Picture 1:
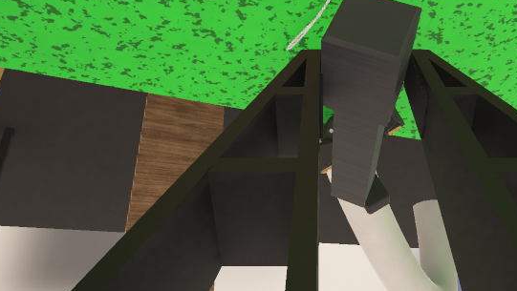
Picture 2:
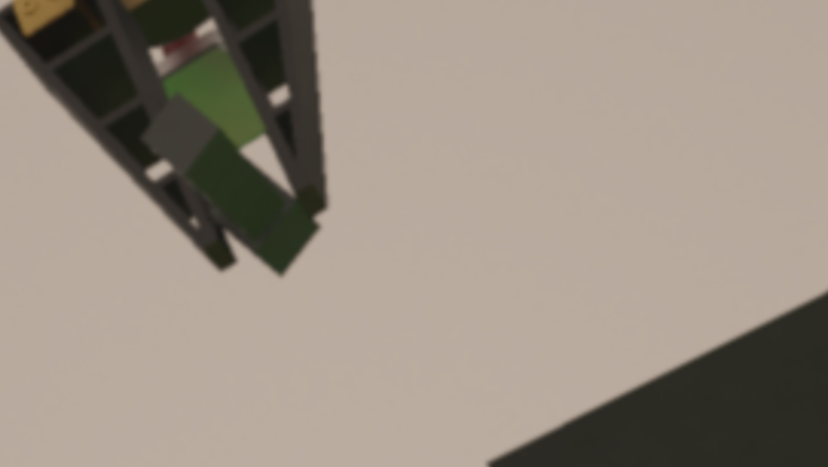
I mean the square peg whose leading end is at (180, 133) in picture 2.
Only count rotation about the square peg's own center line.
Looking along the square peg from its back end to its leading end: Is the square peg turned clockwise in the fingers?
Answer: yes
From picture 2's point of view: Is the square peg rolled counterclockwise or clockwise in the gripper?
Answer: counterclockwise
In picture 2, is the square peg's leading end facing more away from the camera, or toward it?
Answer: toward
